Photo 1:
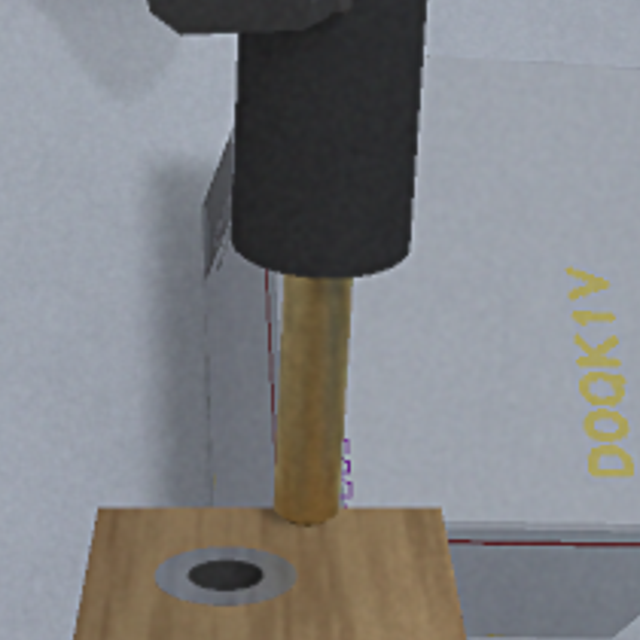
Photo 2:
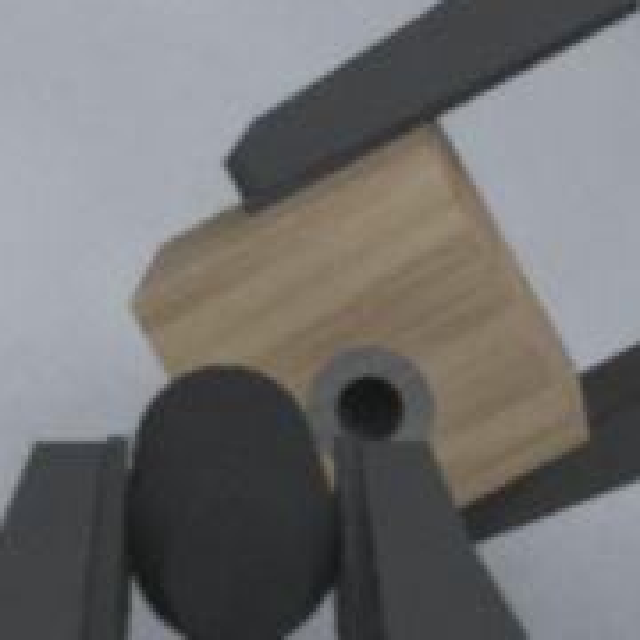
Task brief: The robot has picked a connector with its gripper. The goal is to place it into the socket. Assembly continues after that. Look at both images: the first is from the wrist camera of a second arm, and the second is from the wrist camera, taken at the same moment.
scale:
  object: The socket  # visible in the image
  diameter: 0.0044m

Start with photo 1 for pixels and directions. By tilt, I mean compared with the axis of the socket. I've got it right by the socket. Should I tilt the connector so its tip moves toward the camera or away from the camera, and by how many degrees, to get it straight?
Tip toward the camera, 8°
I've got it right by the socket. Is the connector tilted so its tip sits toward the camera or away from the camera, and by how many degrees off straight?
Tip away from the camera, 8°
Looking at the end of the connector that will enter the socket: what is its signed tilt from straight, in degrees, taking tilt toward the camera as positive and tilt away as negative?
-8°
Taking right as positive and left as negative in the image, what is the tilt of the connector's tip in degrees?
-2°
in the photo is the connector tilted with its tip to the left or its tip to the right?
left
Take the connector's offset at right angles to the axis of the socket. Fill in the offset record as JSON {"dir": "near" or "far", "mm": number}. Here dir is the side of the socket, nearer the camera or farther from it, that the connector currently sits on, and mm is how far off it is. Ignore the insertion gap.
{"dir": "far", "mm": 8.3}
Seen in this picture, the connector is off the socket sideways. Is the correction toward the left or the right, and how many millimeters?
Toward the left, 4.7 mm
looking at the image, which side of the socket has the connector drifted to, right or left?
right
